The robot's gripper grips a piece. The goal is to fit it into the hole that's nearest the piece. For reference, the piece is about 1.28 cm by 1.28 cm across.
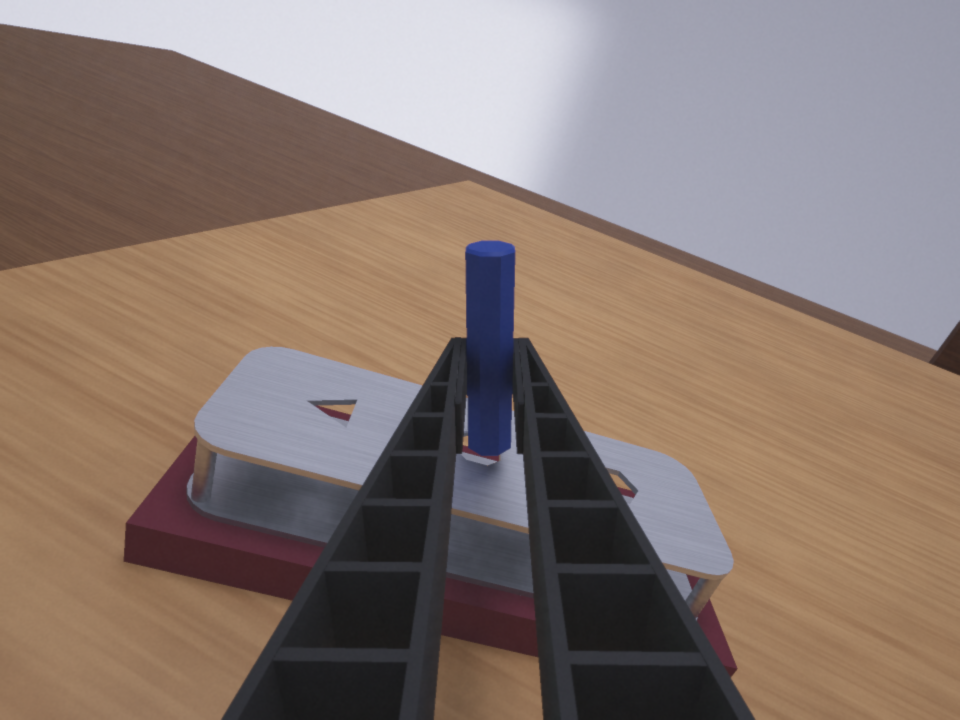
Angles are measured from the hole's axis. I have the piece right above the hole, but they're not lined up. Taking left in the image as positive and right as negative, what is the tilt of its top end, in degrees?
17°
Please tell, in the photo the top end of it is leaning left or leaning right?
left
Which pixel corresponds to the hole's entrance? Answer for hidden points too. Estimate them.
(477, 447)
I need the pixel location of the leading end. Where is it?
(489, 445)
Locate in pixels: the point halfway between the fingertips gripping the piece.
(489, 360)
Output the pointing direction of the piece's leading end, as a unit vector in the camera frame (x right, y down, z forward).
[0.00, 0.90, 0.44]
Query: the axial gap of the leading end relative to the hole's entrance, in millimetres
1.9
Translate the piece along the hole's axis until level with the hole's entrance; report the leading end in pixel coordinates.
(487, 450)
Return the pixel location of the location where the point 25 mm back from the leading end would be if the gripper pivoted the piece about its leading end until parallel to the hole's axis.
(516, 376)
